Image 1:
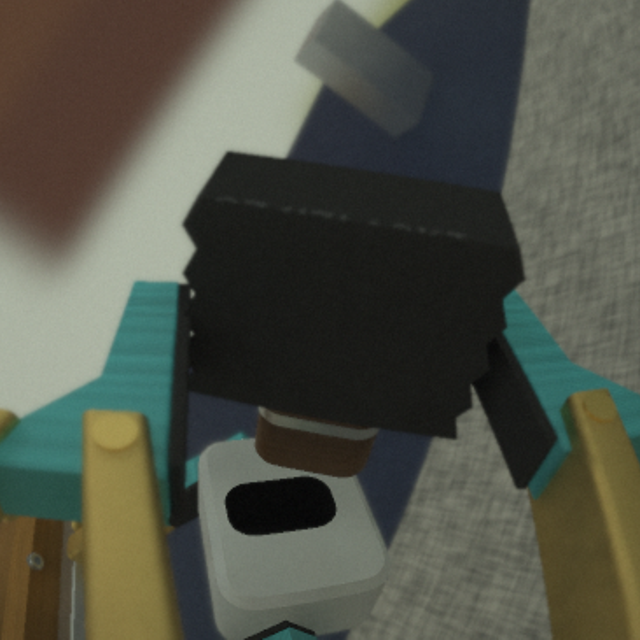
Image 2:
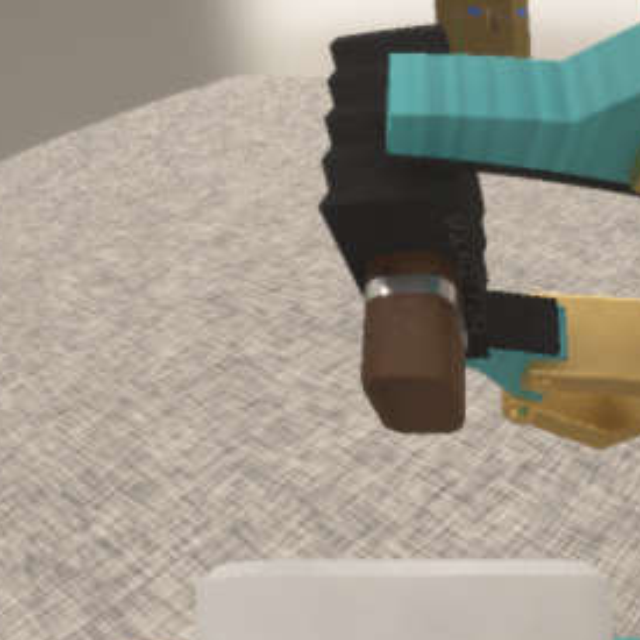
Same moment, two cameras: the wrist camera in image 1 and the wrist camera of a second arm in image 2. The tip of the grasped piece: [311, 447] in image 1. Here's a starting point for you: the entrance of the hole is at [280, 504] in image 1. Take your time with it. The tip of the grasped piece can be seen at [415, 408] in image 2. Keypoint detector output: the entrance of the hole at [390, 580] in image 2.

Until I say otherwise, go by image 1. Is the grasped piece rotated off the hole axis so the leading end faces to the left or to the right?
left
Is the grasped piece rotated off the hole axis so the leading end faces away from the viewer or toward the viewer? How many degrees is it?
away, 6°
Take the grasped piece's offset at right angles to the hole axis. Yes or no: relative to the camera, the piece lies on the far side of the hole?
No
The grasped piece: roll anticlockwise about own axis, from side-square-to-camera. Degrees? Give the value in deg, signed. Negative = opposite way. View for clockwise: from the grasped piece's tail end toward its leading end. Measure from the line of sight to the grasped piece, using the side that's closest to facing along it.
2
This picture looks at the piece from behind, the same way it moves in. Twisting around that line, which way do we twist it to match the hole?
Counterclockwise.
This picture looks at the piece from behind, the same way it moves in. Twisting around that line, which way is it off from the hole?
Clockwise.
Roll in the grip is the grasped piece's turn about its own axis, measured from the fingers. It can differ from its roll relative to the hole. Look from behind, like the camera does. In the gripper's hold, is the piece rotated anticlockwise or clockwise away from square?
It's rotated clockwise by 16 degrees.
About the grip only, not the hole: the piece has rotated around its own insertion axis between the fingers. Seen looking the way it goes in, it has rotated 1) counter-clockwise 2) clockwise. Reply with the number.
2
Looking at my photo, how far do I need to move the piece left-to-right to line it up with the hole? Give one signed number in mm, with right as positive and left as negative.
-3.8 mm
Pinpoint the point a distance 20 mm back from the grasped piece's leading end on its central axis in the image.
[330, 364]
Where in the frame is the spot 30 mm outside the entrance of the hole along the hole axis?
[297, 393]
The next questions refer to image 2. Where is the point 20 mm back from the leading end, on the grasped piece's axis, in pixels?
[418, 269]
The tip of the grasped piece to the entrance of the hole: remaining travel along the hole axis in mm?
21.5 mm
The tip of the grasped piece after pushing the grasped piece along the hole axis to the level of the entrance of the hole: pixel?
[426, 583]
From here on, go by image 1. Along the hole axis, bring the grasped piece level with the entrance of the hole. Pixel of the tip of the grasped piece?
[297, 521]
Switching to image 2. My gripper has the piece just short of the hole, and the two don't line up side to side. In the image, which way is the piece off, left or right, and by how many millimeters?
Right, 4.1 mm
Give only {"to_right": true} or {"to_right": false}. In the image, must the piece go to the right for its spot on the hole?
{"to_right": false}
